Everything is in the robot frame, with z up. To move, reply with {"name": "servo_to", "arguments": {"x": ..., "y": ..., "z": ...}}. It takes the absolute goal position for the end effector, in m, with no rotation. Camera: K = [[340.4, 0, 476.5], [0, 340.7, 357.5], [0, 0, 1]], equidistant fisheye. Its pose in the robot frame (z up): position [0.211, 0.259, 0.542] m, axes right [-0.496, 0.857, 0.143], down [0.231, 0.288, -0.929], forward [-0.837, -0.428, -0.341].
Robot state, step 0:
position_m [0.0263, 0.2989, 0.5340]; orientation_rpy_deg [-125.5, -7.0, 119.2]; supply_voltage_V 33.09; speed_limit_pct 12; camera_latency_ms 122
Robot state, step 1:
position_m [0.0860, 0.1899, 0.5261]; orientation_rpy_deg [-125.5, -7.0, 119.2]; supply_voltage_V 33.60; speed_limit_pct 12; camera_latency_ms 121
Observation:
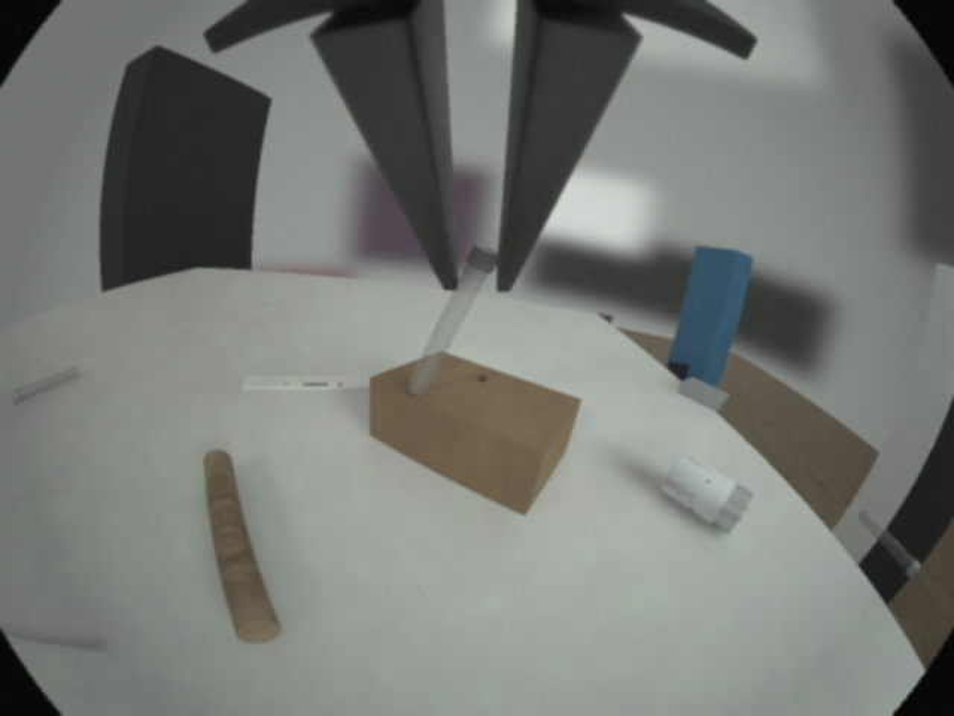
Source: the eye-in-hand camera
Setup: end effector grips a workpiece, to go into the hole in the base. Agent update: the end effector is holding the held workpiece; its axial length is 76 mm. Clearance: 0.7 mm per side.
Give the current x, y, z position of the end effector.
[0.0860, 0.1899, 0.5261]

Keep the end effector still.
{"name": "servo_to", "arguments": {"x": 0.0860, "y": 0.1899, "z": 0.5261}}

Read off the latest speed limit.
12%

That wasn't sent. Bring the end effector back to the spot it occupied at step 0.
{"name": "servo_to", "arguments": {"x": 0.0263, "y": 0.2989, "z": 0.5340}}
